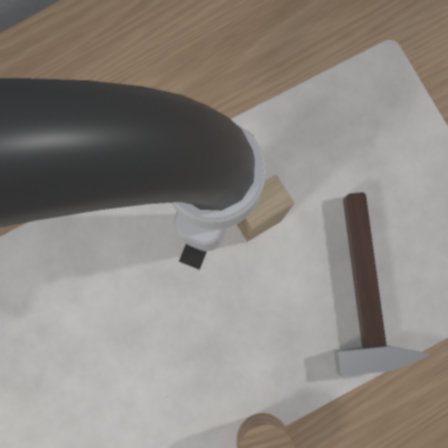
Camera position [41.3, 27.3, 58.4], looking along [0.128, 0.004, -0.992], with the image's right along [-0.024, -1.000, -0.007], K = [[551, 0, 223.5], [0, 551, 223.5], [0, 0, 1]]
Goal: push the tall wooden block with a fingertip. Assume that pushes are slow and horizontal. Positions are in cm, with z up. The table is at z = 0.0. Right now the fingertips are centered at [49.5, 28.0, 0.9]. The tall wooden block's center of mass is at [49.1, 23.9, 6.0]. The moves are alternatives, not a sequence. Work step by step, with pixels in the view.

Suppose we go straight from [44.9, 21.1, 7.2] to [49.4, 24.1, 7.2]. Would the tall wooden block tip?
Center of mass: [260, 211]
Path: [293, 253] to [258, 206]
The push is 7.2 cm up, and the edge of the base is 1.5 cm past the center of mass.
Tipping takes table friction over about 0.2, and most tables have more.
Answer: Yes

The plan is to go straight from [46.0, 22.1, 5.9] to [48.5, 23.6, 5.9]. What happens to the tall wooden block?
Center of mass: [260, 211]
Path: [280, 244] to [263, 218]
The push is 5.9 cm up, and the edge of the base is 1.5 cm past the center of mass.
Tipping takes table friction over about 0.3, and most tables have more.
Answer: It starts to tip over.
